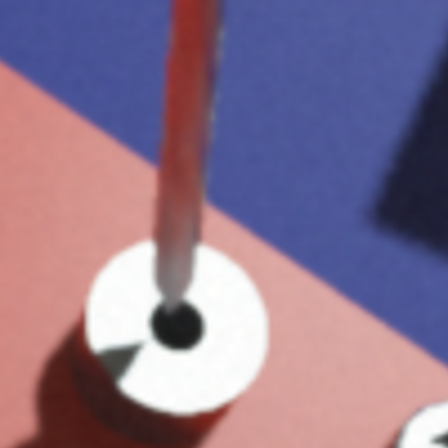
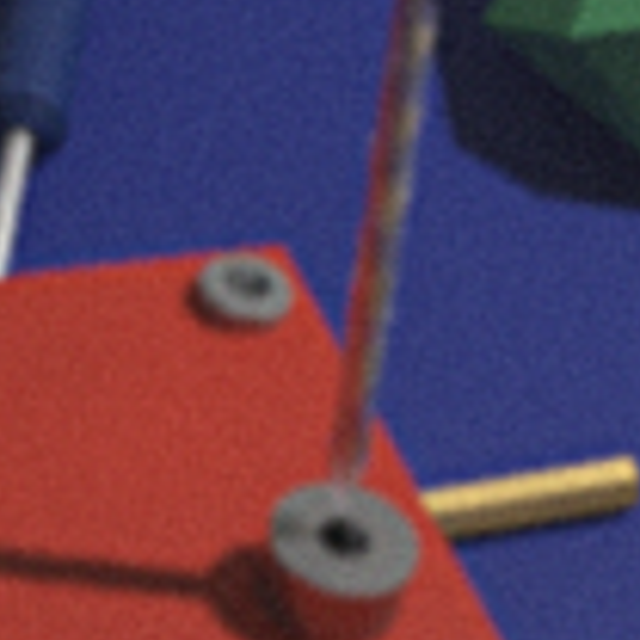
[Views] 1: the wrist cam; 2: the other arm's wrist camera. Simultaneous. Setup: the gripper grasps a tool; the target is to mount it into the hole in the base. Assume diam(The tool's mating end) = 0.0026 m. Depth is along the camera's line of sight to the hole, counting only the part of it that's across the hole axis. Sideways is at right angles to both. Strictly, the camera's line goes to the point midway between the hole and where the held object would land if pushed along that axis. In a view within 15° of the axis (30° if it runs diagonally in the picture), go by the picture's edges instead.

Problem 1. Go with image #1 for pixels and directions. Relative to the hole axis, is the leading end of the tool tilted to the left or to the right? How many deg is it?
Right, 12°
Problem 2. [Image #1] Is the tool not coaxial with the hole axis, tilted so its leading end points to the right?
Yes
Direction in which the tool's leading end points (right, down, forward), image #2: [-0.03, 0.80, 0.60]
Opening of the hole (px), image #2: x=344, y=537
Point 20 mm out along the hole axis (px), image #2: x=420, y=315
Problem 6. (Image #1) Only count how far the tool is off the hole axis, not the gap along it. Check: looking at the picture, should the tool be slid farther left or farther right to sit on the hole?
Farther right
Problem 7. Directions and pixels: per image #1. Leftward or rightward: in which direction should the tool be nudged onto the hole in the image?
Rightward
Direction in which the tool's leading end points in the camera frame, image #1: [0.03, 0.32, 0.95]
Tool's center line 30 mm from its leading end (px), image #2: x=400, y=103
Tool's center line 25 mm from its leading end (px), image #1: x=193, y=57
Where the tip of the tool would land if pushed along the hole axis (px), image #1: x=162, y=324
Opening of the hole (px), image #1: x=177, y=325
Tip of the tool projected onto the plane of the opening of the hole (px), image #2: x=333, y=530
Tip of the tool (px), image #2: x=340, y=512
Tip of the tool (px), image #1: x=170, y=311
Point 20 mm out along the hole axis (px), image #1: x=272, y=164
